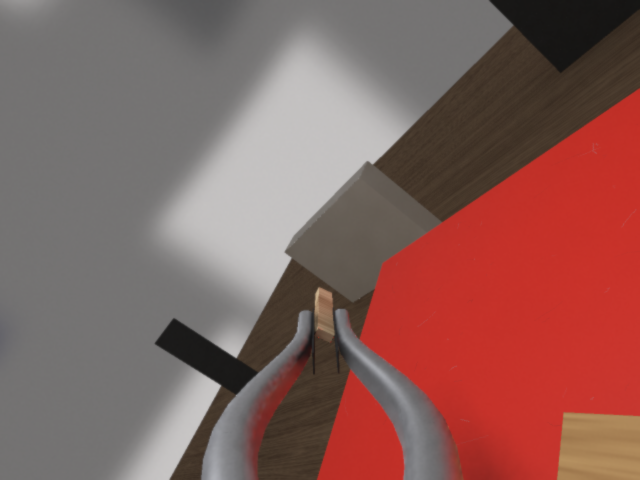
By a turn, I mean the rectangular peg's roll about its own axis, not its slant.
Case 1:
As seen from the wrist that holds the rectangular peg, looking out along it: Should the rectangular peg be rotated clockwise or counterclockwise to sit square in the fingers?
Counterclockwise

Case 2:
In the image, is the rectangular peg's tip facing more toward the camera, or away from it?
Away
